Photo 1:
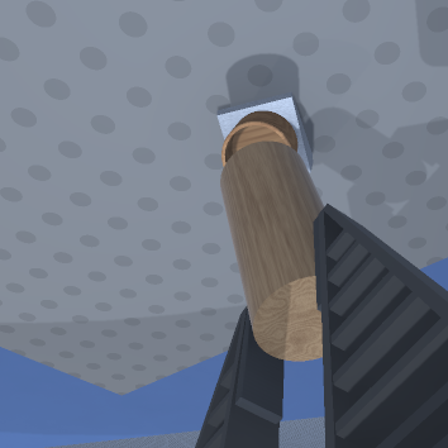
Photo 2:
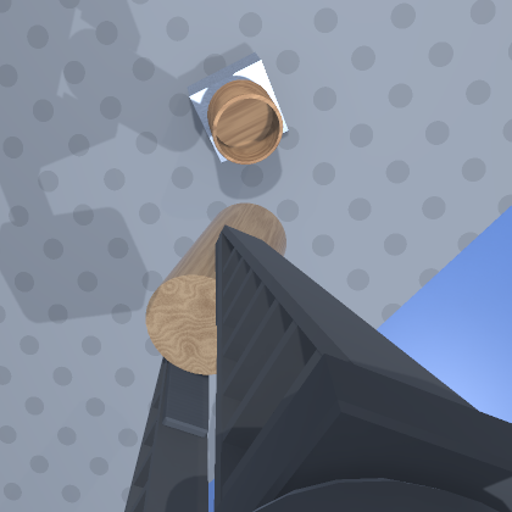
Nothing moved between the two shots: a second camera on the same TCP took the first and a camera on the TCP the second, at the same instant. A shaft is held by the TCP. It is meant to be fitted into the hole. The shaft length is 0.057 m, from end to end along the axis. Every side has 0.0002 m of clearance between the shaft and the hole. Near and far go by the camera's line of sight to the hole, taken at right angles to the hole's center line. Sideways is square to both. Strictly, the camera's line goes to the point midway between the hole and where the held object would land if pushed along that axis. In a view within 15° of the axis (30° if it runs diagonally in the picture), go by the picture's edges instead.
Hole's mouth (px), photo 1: (256, 158)
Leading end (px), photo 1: (264, 181)
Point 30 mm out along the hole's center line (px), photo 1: (243, 181)
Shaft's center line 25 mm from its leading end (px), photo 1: (281, 232)
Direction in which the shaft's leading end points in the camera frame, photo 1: [-0.22, -0.63, 0.74]
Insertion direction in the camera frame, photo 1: [0.09, -0.44, 0.89]
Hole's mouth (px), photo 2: (248, 131)
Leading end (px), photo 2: (246, 241)
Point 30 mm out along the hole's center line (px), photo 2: (261, 160)
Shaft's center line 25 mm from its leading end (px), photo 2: (229, 271)
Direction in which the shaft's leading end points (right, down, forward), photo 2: [0.24, -0.41, 0.88]
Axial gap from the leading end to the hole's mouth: 0.063 m
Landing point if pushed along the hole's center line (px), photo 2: (222, 163)
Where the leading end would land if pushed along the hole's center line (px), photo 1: (287, 130)
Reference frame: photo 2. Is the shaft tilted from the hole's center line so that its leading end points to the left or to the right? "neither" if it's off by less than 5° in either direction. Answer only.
Right
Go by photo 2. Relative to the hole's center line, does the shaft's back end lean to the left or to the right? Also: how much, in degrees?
15° left
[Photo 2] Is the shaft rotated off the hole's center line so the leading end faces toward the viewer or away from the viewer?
Away
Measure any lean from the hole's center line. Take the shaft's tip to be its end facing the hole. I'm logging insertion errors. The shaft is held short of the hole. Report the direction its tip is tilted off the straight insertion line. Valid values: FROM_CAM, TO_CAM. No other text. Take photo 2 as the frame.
FROM_CAM
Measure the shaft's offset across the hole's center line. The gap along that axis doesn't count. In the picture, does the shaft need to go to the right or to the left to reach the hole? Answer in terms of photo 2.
It needs to go to the right.
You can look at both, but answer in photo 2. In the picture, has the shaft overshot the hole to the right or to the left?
It has overshot to the left.
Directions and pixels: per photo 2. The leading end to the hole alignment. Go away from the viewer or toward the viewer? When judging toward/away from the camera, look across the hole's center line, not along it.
Toward
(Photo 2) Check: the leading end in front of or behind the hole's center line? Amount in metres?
0.009 m behind
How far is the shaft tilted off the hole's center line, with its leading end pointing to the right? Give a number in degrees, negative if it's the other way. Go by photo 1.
-22
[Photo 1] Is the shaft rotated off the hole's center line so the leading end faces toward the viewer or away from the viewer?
Toward
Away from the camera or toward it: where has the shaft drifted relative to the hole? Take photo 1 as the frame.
Toward it
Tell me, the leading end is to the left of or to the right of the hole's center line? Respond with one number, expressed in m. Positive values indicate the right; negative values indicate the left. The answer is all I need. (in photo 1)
0.006
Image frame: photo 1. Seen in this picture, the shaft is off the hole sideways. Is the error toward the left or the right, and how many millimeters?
Toward the right, 6 mm
